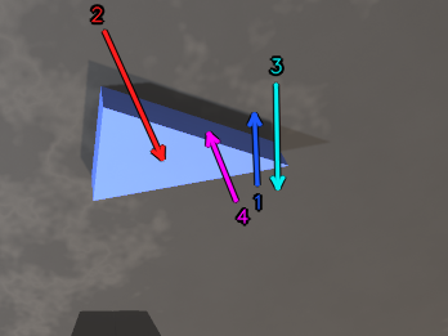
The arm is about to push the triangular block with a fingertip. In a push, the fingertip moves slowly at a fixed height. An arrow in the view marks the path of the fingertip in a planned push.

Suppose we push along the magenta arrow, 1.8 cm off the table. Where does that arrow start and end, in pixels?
From (236, 200) to (209, 133)

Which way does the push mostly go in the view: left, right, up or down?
up

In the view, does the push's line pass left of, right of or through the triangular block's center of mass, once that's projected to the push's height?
Right of it

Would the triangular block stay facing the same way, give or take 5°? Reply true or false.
false
